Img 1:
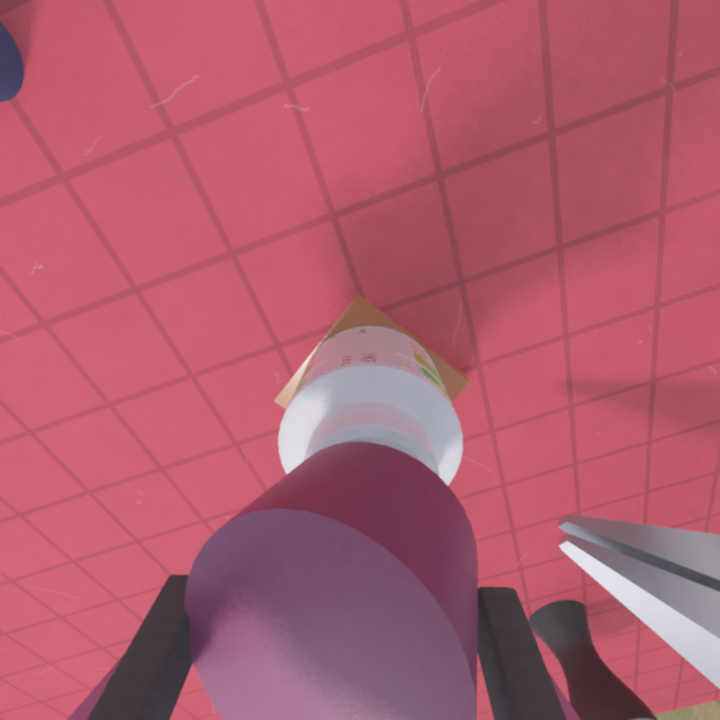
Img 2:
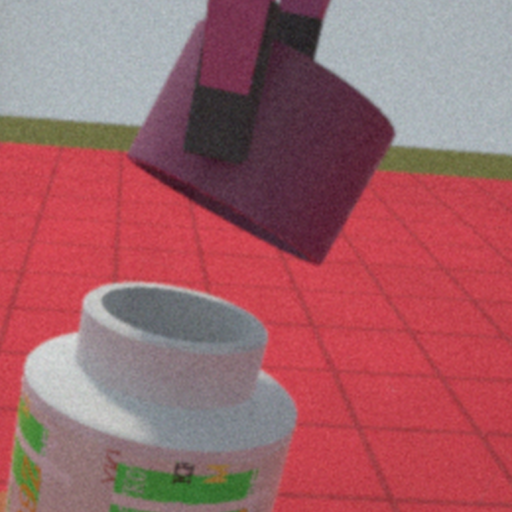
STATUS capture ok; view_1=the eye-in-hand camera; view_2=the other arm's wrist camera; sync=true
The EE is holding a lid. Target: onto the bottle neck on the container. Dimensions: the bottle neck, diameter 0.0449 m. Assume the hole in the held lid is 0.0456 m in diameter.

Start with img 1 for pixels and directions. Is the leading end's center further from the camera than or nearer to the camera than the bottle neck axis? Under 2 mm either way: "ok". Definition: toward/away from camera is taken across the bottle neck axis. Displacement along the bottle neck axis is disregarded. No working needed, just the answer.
Nearer
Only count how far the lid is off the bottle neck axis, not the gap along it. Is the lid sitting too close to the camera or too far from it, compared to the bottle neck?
Too close
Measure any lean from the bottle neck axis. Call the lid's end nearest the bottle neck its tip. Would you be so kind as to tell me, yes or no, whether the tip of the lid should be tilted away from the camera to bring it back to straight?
No
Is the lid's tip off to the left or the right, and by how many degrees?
The right, 17°
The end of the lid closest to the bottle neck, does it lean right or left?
It leans right.
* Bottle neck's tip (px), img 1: (369, 485)
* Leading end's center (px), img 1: (369, 541)
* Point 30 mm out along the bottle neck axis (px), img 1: (369, 573)
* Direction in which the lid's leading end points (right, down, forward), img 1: [0.32, -0.11, 0.94]
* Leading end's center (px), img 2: (223, 212)
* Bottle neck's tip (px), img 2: (177, 313)
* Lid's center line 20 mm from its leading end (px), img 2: (267, 132)
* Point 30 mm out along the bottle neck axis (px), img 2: (202, 188)
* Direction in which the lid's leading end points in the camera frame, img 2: [-0.48, 0.86, 0.14]
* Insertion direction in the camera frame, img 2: [-0.19, 0.90, 0.39]
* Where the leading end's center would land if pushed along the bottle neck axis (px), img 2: (200, 319)
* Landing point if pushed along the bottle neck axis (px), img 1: (369, 470)
